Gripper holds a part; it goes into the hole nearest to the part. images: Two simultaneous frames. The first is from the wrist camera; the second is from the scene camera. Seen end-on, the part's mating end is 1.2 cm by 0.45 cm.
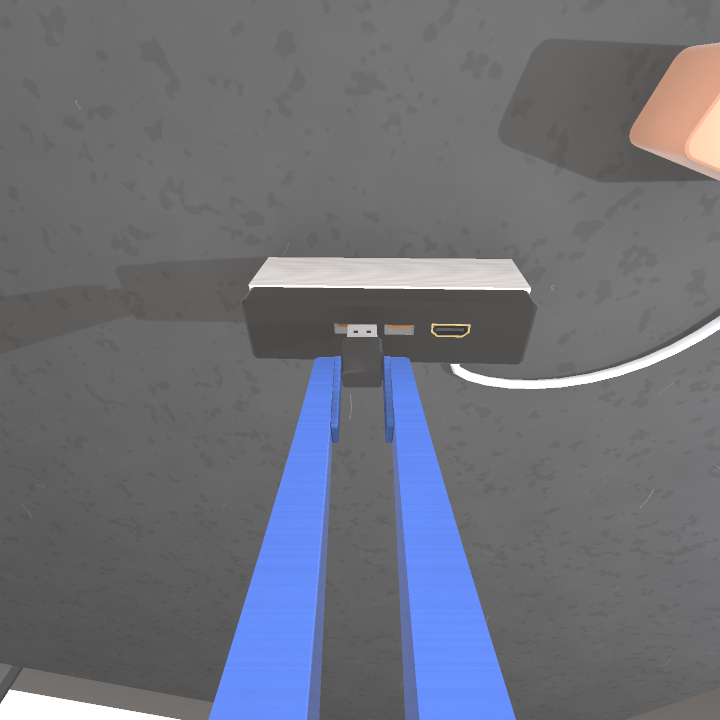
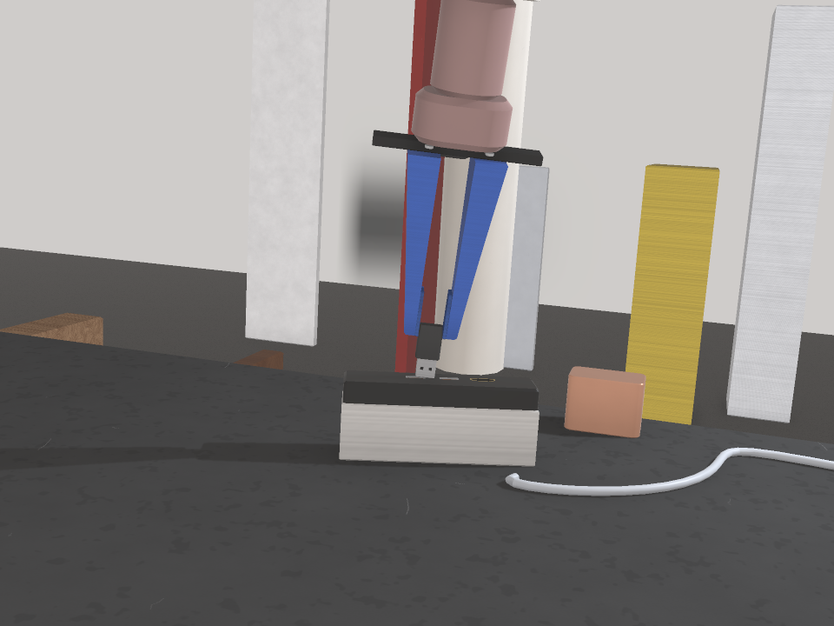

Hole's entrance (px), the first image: (349, 328)
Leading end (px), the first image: (362, 328)
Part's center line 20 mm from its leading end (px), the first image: (362, 356)
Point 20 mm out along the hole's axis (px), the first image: (344, 355)
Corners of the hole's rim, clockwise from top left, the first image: (334, 323), (363, 323), (363, 333), (334, 333)
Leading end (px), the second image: (424, 376)
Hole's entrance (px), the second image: (415, 377)
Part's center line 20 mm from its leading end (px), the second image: (428, 345)
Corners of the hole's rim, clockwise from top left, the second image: (405, 375), (425, 376), (425, 378), (405, 377)
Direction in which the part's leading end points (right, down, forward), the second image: [-0.12, 0.97, 0.20]
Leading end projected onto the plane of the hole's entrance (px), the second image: (424, 377)
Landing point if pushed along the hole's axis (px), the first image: (362, 328)

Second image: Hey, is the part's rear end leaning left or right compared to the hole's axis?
Right

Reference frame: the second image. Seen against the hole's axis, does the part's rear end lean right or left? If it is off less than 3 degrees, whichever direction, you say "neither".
Right

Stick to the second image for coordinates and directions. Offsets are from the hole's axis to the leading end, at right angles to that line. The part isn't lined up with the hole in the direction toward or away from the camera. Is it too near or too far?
Too far

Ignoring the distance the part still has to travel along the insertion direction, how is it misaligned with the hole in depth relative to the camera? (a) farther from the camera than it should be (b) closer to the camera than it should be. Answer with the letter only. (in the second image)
a

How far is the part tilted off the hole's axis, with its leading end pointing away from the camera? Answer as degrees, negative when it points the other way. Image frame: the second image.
1.2

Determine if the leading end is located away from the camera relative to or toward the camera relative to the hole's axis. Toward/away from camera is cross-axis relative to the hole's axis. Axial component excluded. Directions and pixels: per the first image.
Toward
